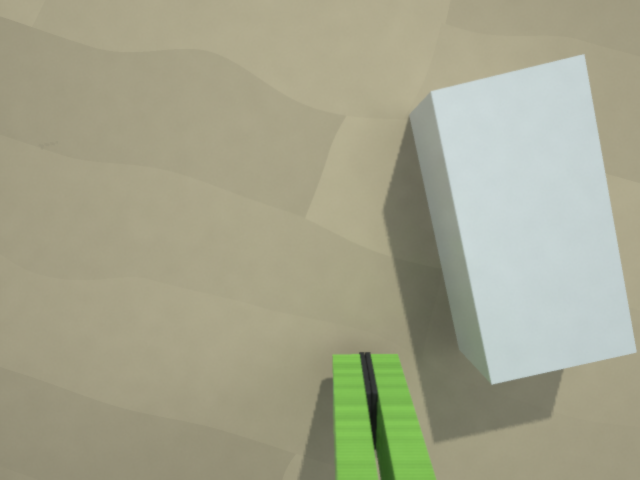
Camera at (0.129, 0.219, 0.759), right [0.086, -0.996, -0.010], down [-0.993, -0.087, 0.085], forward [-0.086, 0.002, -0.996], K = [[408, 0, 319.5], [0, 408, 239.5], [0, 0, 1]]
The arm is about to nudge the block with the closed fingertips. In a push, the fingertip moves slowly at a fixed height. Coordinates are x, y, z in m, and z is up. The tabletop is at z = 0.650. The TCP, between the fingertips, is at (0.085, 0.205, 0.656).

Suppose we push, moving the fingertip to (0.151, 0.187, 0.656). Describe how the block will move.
It slides, and turns clockwise by about 20° (seen from above).

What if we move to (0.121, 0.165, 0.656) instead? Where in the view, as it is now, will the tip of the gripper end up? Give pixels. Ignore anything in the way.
(531, 256)
